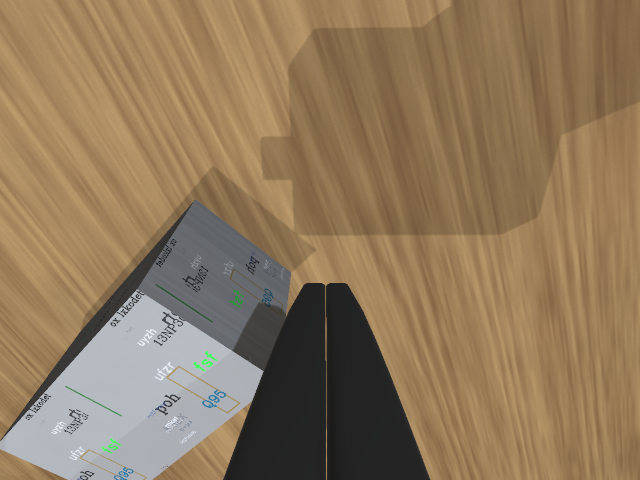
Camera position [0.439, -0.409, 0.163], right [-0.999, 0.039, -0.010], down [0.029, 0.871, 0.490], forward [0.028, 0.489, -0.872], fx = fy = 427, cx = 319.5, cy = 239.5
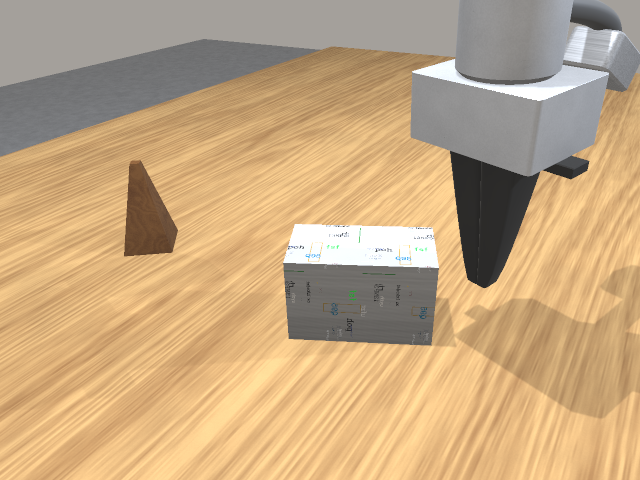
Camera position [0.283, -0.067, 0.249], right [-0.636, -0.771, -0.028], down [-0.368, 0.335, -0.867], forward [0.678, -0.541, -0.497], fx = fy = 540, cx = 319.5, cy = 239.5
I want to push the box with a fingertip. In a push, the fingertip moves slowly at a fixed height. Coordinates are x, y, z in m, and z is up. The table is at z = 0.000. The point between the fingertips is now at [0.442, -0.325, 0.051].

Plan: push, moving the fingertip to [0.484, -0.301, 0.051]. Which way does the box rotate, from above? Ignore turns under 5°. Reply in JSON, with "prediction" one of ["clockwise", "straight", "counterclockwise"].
{"prediction": "straight"}

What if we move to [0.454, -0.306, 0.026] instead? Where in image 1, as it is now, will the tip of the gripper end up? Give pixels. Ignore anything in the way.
[296, 298]

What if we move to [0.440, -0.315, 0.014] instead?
[330, 263]

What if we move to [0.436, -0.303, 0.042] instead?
[344, 330]

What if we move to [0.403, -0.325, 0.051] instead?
[447, 293]

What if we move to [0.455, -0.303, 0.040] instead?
[291, 328]
